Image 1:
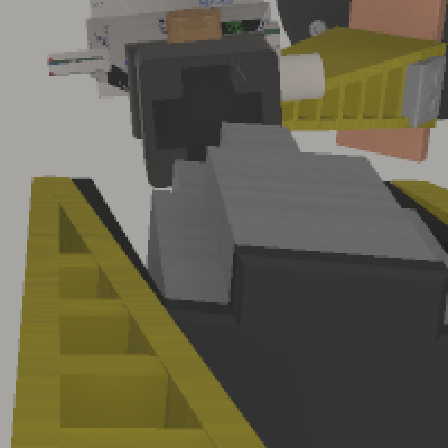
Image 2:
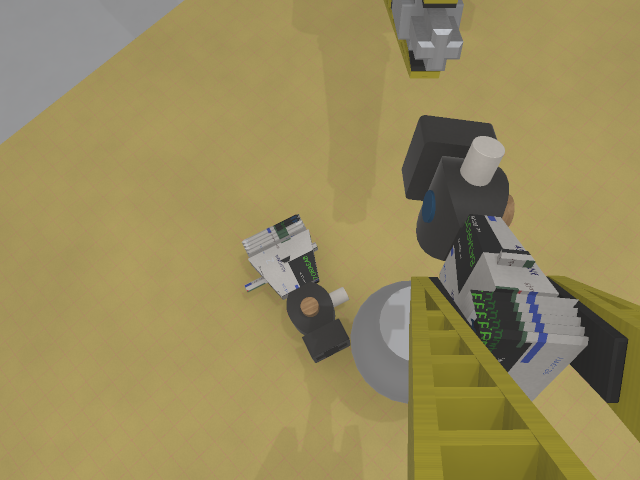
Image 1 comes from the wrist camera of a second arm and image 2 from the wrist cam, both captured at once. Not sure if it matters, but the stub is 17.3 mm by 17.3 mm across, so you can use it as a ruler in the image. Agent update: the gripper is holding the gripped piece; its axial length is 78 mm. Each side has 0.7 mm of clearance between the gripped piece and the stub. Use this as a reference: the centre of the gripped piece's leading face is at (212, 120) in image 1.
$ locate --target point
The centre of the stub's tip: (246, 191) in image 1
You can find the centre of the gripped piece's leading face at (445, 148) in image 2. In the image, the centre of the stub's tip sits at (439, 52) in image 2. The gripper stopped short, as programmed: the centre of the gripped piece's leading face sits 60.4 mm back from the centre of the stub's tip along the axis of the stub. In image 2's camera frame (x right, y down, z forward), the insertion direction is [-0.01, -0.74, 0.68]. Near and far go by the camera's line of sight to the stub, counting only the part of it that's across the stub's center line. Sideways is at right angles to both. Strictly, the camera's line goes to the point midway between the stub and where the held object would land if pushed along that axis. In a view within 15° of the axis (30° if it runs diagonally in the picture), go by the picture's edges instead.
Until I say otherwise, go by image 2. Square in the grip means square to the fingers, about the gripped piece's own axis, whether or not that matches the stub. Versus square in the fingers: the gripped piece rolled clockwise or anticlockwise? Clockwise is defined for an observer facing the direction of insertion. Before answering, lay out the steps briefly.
Across its leading end, its midline runs from (409, 144) to (480, 152)
Square in the fingers, that would run from (408, 148) to (481, 148)
So it's rolled about 8° clockwise
Answer: clockwise
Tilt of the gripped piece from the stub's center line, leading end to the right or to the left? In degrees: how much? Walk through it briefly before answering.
Leading end at (445, 148)
50 mm back along its center line: (476, 279)
If it were straight, that would be at (478, 276)
The difference has a component of 3.5 px to the left
At about 4.21 px/mm, that's 3.5 / 4.21 = 0.8 mm
Its tail end leans asin(0.8 / 50) = 1° that way, so its leading end points to the right
Answer: right, 1°
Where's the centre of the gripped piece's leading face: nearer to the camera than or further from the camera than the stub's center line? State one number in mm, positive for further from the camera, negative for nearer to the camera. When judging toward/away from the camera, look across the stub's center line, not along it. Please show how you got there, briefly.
Image 2: leading end at (445, 148), stub at (439, 52)
Image 1: leading end at (212, 120), stub at (246, 191)
Let g be the gap along the axis, d the offset away from image 2's camera, and s the offset to the right in image 2
s ≈ -6.8 mm
In image 2 it looks 27.1 mm out along the axis: 0.52 g + 0.86 d + 0.02 s = 27.1
In image 1 it looks -1.5 mm across the axis (right is positive): -0.71 d + 0.71 s = -1.5
Solving: g = 60.1 mm, d = -4.7 mm
Answer: -4.7
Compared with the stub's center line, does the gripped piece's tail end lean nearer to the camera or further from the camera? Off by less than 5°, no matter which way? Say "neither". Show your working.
If it were straight, the gripped piece would be seen about 40° from end-on
It's seen about 41° from end-on
Its tail end leans 41 - 40 = 1° further from the camera, so its leading end points nearer to the camera
Answer: neither
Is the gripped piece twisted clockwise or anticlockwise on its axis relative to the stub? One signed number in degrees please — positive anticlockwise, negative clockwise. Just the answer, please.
-8
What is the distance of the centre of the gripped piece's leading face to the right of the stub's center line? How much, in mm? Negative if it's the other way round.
-6.8
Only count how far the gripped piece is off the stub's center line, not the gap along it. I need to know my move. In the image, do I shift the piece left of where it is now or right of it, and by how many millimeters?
Right of it, 6.8 mm
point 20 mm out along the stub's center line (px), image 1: (229, 143)
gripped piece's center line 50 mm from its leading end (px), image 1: (186, 57)
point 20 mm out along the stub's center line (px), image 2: (448, 81)
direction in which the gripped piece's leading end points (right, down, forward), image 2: [0.00, -0.75, 0.66]
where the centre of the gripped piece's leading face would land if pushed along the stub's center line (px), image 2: (419, 48)
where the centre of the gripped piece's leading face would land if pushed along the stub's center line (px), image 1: (255, 255)
